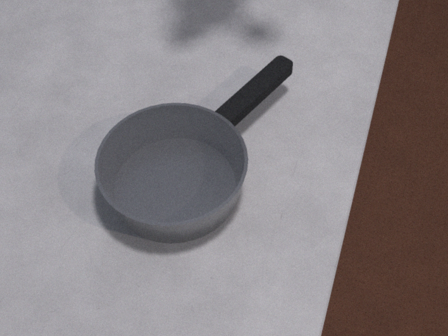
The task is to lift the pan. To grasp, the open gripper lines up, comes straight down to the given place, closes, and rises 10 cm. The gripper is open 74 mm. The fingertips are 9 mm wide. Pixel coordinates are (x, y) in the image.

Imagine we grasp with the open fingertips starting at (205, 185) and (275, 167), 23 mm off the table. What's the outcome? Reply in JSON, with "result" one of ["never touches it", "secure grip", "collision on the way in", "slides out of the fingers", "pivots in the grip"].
{"result": "pivots in the grip"}
